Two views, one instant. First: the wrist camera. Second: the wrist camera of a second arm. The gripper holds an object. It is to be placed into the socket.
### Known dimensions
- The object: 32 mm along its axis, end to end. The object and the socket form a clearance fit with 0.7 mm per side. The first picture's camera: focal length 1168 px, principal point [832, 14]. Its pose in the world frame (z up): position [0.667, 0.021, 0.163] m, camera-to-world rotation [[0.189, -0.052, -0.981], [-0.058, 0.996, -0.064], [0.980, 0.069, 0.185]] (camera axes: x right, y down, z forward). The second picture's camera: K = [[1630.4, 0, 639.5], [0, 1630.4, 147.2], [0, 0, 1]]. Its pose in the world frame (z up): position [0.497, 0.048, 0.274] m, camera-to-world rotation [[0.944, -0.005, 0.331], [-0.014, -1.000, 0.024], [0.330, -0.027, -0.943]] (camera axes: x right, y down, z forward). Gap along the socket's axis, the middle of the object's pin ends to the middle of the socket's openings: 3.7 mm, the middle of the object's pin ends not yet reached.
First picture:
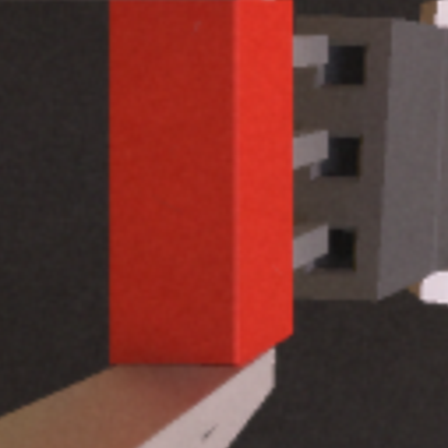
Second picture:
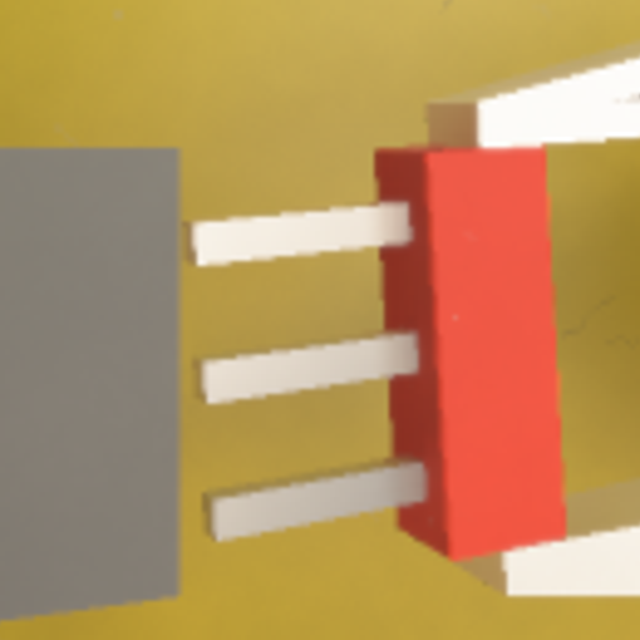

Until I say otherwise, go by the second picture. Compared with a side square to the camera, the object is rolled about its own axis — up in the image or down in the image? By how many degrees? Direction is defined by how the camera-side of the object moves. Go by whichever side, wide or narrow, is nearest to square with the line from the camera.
down, 11°
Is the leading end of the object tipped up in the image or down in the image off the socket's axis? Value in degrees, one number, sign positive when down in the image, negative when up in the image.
4
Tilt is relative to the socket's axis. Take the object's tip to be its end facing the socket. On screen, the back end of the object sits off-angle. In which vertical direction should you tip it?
Down
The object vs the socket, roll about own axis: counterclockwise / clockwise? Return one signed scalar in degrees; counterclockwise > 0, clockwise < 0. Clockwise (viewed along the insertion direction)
1
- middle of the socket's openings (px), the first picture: [336, 157]
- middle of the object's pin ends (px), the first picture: [314, 143]
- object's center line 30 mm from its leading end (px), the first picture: [182, 179]
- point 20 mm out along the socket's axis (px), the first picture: [262, 167]
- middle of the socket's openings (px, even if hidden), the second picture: [159, 363]
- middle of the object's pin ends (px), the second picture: [199, 380]
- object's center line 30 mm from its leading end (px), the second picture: [511, 334]
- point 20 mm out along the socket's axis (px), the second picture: [382, 349]
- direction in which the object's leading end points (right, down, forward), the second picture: [-0.86, 0.07, -0.50]
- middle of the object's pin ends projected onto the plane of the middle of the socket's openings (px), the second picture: [155, 383]
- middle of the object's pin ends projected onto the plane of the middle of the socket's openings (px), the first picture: [326, 142]
